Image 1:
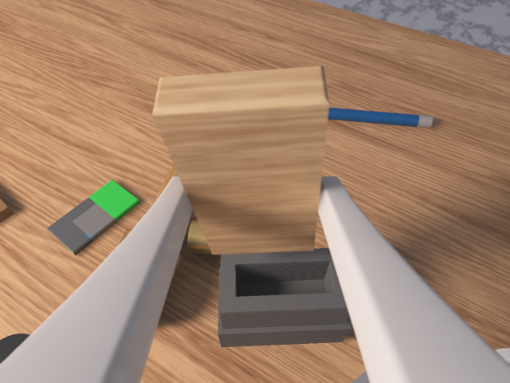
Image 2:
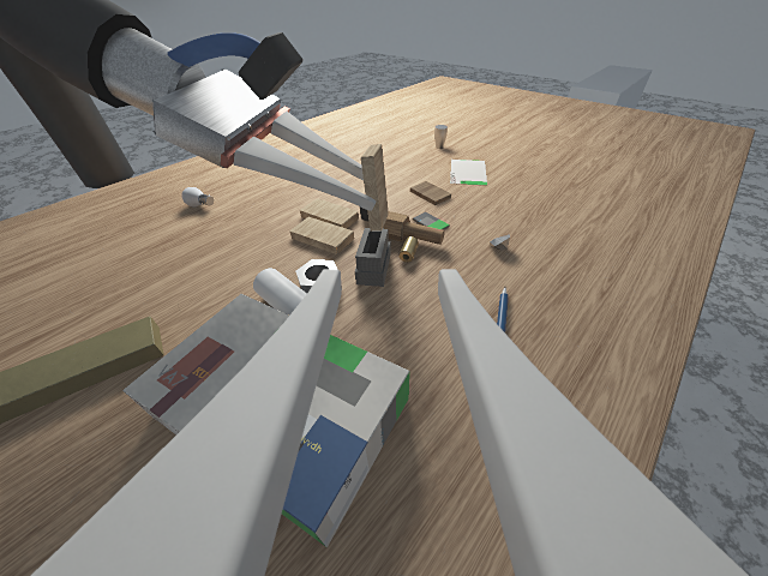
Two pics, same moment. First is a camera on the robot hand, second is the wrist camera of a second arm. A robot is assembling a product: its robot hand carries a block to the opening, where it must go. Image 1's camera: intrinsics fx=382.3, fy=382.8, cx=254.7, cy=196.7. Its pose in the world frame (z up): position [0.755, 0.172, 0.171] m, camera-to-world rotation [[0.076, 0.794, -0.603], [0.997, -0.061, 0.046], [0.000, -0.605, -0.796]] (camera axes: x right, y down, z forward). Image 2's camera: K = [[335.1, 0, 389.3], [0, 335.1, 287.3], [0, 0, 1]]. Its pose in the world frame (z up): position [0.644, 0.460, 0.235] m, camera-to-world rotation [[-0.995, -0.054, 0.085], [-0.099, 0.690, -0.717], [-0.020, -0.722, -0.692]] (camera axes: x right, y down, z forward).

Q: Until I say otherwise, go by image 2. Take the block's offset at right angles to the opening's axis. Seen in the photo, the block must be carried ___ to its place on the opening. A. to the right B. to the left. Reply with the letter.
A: B
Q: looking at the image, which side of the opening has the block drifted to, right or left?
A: right
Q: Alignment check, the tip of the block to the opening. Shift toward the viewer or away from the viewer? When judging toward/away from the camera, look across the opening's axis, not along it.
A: Toward
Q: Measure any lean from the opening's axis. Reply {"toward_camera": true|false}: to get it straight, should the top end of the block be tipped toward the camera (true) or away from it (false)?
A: {"toward_camera": true}
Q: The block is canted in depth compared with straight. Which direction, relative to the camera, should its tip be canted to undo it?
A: Away from the camera
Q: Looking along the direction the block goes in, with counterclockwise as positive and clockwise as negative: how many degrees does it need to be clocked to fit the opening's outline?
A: 2°
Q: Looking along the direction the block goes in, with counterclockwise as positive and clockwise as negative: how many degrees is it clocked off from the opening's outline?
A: -2°
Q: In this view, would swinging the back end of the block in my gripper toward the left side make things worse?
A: Yes
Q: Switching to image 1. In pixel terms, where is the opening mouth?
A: x=284, y=278
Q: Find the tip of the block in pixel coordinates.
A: x=262, y=239
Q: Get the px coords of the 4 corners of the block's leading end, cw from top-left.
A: x=216, y=229, x=309, y=225, x=311, y=249, x=215, y=253
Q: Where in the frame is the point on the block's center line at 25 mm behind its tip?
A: x=256, y=201
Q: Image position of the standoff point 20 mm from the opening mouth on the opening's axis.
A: x=287, y=252
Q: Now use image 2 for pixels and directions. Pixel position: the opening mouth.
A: x=372, y=242
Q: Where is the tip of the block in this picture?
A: x=379, y=222
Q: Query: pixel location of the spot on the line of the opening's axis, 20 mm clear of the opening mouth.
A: x=371, y=225
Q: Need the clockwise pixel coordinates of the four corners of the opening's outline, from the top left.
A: x=369, y=231, x=381, y=231, x=375, y=253, x=362, y=253
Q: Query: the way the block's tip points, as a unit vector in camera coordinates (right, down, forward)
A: [0.08, 0.78, 0.62]
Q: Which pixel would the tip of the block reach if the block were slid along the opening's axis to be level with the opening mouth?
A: x=380, y=237
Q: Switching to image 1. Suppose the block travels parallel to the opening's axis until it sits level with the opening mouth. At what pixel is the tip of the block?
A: x=261, y=262
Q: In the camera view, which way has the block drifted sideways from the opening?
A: To the left
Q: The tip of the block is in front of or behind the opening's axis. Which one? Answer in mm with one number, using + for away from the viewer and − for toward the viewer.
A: 5.7
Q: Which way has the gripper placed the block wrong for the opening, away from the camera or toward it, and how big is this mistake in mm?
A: Away from the camera, 5.7 mm.
